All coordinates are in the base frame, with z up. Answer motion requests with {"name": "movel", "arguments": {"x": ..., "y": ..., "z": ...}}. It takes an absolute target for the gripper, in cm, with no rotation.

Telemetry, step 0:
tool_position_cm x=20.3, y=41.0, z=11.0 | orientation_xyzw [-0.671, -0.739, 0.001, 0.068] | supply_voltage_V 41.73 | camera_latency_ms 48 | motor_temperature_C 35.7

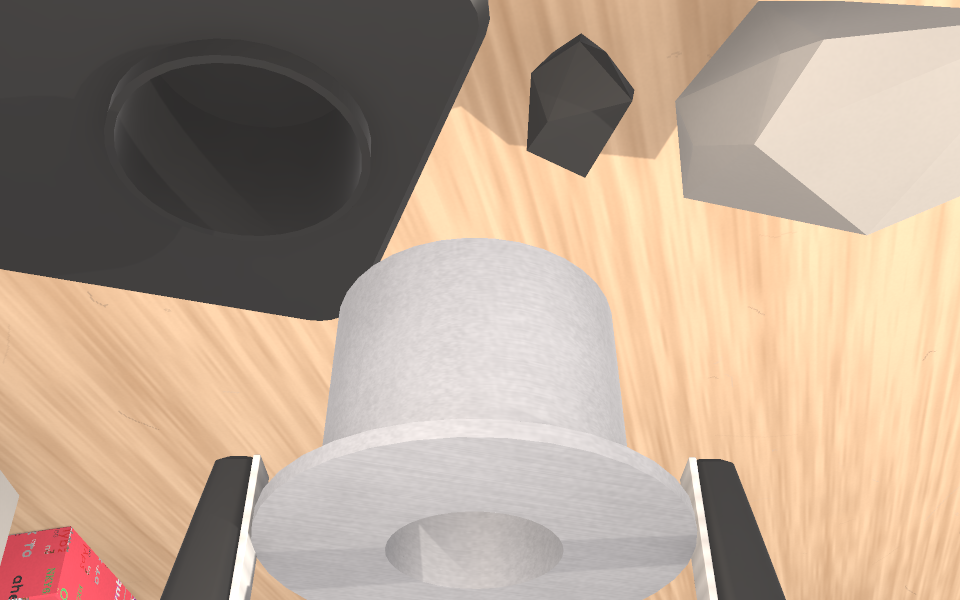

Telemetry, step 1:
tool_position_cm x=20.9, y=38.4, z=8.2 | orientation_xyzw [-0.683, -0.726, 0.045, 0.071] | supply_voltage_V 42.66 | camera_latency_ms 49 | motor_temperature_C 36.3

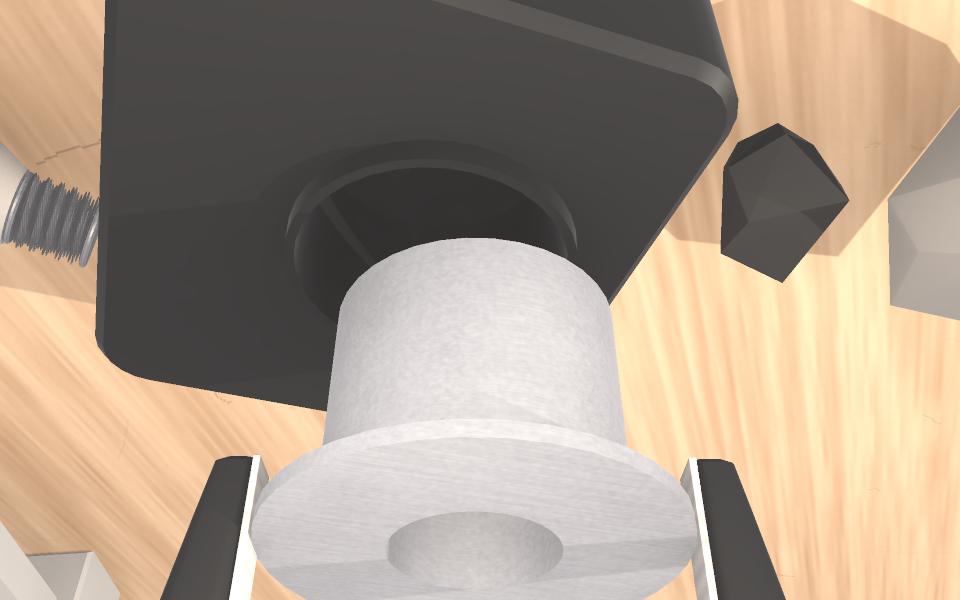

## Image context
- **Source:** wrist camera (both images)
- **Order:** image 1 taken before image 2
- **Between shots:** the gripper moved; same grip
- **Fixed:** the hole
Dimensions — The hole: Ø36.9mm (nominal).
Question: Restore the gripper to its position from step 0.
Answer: {"name": "movel", "arguments": {"x": 20.3, "y": 41.0, "z": 11.0}}
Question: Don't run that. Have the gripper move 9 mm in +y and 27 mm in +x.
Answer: {"name": "movel", "arguments": {"x": 23.6, "y": 39.3, "z": 8.2}}
